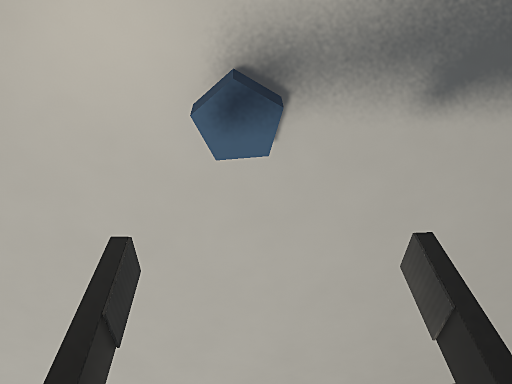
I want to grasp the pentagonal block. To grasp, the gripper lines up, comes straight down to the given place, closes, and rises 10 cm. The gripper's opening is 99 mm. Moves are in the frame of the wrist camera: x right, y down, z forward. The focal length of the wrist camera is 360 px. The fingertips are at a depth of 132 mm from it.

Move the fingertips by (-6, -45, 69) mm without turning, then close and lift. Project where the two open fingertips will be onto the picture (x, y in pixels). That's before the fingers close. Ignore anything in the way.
(167, 151) and (344, 150)

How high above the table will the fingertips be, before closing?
19 mm

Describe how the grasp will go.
The fingers miss it, and close on air.

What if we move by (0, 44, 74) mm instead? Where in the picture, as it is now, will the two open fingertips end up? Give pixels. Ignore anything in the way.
(179, 309) and (352, 306)

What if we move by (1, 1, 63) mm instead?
(178, 235) and (360, 232)

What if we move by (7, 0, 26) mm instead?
(173, 243) and (398, 240)

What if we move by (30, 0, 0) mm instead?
(218, 254) and (486, 250)

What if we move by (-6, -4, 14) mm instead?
(133, 238) and (376, 235)

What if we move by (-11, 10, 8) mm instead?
(114, 276) and (368, 272)
